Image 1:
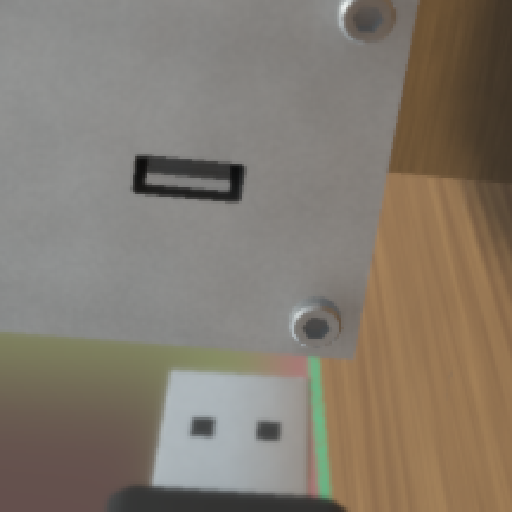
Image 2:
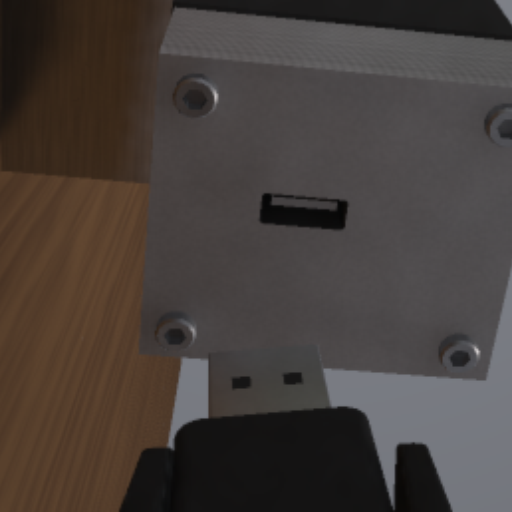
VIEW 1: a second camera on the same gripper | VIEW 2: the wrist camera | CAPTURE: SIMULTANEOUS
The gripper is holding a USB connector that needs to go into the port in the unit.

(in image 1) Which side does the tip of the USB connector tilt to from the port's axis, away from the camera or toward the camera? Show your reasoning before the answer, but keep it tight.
If it were straight, the USB connector would be seen about 41° from end-on
It's seen about 49° from end-on
Its rear end leans 49 - 41 = 8° away from the camera, so its tip points toward the camera
Answer: Toward

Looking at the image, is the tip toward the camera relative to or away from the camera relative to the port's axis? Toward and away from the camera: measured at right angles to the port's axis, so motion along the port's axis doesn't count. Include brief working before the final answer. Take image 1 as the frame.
Image 1: tip at (240, 390), port at (188, 179)
Image 2: tip at (263, 365), port at (303, 211)
Let g be the gap along the axis, d the offset away from image 1's camera, and s the offset to the right in image 1
s ≈ 5.1 mm
In image 1 it looks 17.6 mm out along the axis: 0.51 g + 0.86 d - 0.03 s = 17.6
In image 2 it looks 15.9 mm out along the axis: 0.56 g - 0.83 d - 0.03 s = 15.9
Solving: g = 31.5 mm, d = 1.9 mm
Answer: Away

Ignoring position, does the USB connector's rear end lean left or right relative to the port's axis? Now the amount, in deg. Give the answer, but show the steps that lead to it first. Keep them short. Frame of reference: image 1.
Tip at (240, 390)
10 mm back along its center line: (231, 496)
If it were straight, that would be at (243, 482)
The difference has a component of 11.9 px left
At about 12.94 px/mm, that's 11.9 / 12.94 = 0.9 mm
Its rear end leans asin(0.9 / 10) = 5° that way, so its tip points right
Answer: Left, 5°

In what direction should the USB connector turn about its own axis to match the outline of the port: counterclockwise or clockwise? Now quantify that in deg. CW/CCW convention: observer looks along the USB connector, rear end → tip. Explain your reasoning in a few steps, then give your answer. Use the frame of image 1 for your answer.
Across its tip, its midline runs from (171, 386) to (310, 394)
Matched to the port, that would run from (171, 380) to (309, 400)
So it's rolled about 6° counterclockwise
Answer: Clockwise, 6°

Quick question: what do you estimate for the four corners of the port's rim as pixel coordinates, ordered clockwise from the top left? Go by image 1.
(135, 154), (246, 164), (241, 203), (131, 193)

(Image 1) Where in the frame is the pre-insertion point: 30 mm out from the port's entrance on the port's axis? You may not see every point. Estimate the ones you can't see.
(181, 359)

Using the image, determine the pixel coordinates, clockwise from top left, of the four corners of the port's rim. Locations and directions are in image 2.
(262, 192), (348, 200), (344, 230), (258, 223)

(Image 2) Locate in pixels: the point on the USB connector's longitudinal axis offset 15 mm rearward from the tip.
(274, 467)

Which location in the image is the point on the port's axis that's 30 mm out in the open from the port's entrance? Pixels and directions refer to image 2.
(309, 367)

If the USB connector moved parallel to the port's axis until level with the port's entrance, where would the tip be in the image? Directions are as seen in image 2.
(268, 200)

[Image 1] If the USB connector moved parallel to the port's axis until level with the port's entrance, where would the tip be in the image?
(233, 193)

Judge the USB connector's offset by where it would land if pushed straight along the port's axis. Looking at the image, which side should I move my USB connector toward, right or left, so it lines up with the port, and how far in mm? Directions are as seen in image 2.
Right, 5.1 mm
